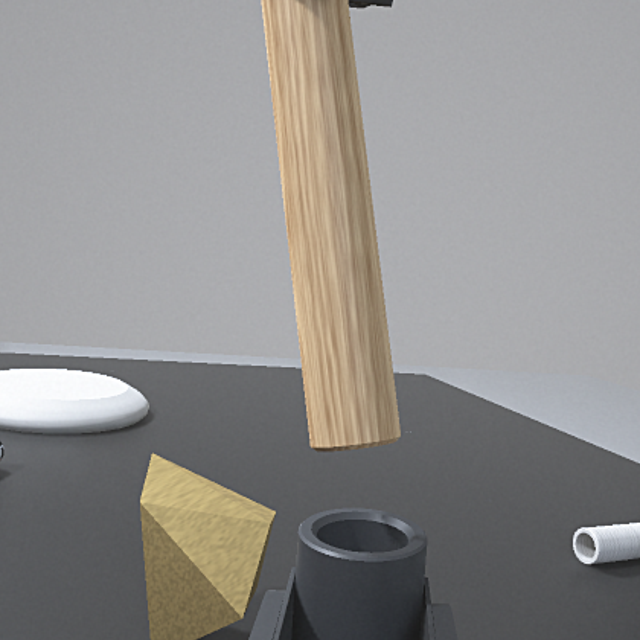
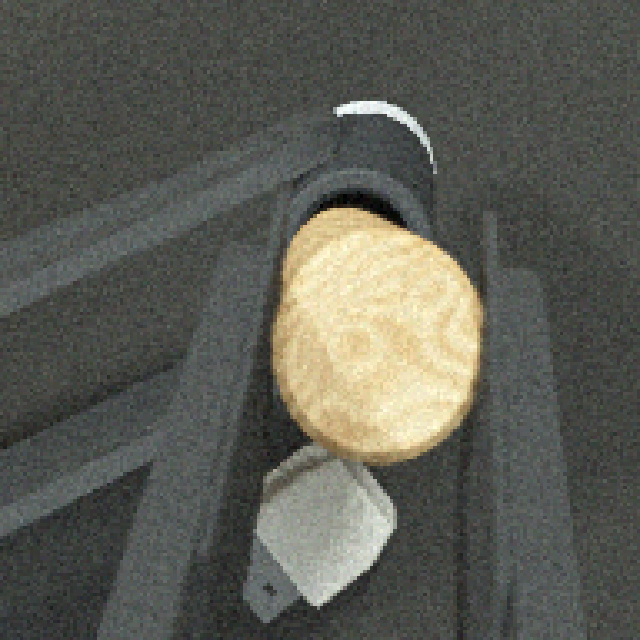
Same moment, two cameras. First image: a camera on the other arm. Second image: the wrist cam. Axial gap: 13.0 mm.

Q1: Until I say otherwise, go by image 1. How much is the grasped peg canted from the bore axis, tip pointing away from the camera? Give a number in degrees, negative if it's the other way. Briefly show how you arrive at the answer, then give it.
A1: If it were straight, the grasped peg would be seen about 74° from end-on
It's seen about 85° from end-on
Its back end leans 85 - 74 = 11° away from the camera, so its tip points towards the camera
Answer: -11
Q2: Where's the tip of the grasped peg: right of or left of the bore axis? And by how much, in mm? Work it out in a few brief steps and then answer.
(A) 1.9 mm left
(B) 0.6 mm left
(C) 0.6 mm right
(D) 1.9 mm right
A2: Tip at (356, 445), bore at (363, 530)
Gap along the axis ≈ 13.0 mm
Pushed straight in, it lands at (350, 529)
Its miss has a component of 12.7 px left
Scale that way ≈ 6.59 px/mm
Offset = 12.7 / 6.59 = 1.9 mm
Answer: A
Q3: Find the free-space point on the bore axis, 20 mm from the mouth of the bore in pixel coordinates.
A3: (372, 401)
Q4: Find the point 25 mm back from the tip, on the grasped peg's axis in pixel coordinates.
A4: (337, 281)
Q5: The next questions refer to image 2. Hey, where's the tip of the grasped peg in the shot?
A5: (344, 271)
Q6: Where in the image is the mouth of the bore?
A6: (355, 251)
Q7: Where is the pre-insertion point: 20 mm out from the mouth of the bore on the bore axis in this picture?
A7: (346, 308)
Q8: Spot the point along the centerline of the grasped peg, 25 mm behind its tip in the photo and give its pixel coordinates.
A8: (350, 284)
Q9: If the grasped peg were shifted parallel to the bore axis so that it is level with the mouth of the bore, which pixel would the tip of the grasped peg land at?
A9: (349, 236)
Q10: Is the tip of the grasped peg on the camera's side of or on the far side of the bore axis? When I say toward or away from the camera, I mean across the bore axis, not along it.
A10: Camera's side
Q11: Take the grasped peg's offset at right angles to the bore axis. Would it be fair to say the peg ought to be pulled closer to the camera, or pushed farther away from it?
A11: pushed
